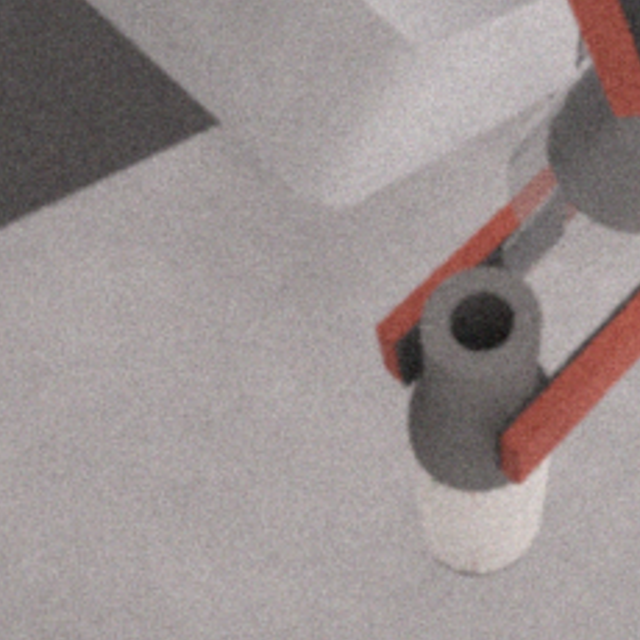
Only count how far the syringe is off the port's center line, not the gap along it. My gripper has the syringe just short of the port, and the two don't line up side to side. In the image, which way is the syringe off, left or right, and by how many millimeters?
Right, 4.3 mm

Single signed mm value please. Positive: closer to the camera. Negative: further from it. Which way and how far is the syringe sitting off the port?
1.3

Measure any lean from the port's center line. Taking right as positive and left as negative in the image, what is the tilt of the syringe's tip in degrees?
-18°
